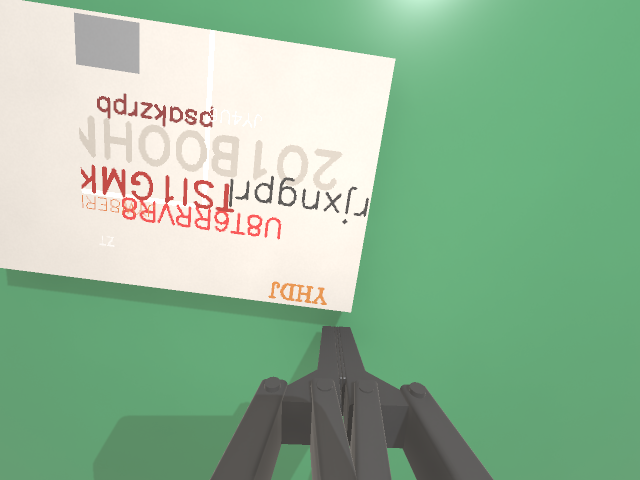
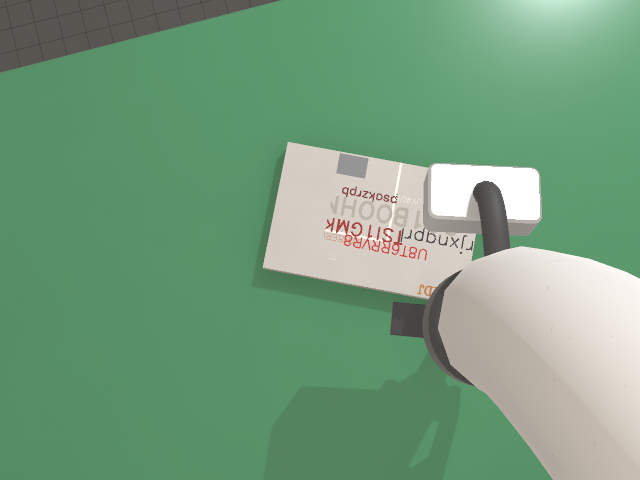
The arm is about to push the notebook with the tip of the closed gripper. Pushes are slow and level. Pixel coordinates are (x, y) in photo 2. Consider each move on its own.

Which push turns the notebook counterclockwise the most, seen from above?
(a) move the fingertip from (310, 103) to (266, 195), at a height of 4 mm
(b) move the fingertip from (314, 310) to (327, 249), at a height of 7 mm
(a)

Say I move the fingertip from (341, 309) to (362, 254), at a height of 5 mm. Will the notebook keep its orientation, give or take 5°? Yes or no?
Yes

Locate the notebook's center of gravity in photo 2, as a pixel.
(374, 223)

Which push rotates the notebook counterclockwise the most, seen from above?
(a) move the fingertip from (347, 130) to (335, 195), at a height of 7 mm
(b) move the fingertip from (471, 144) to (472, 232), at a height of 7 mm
(a)
